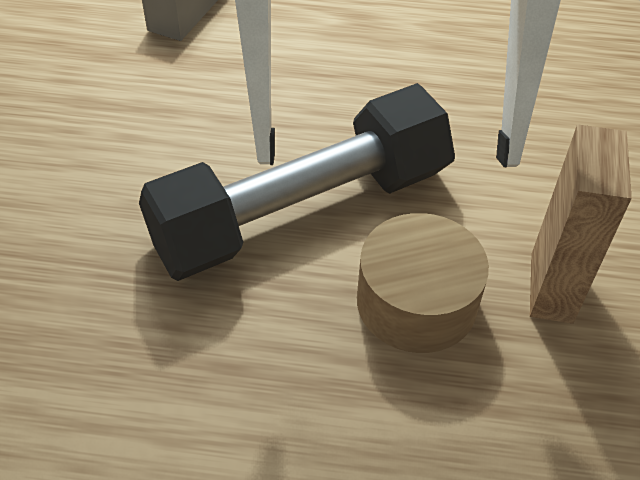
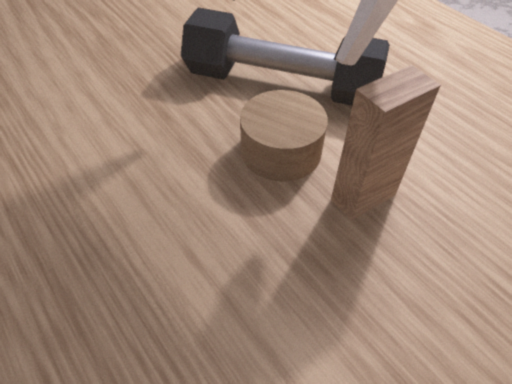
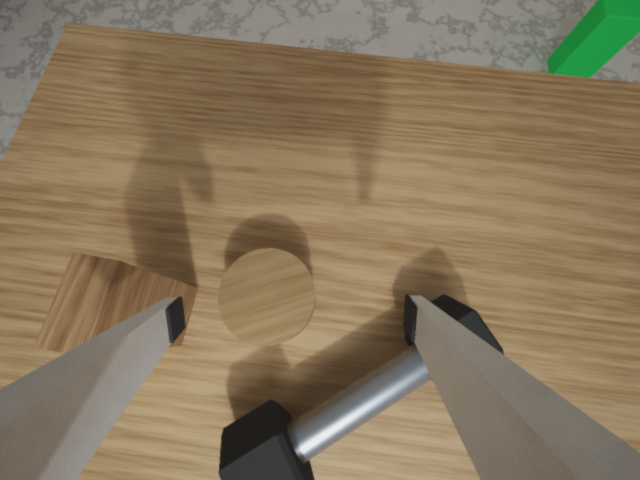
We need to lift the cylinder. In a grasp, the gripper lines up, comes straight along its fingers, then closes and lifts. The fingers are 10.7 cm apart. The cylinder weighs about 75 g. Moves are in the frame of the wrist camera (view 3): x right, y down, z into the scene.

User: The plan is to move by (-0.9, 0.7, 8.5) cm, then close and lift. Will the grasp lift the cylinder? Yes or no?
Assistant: Yes

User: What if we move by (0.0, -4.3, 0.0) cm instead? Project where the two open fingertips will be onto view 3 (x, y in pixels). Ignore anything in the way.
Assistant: (184, 223) and (403, 222)

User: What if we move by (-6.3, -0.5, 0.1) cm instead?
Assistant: (56, 301) and (274, 299)
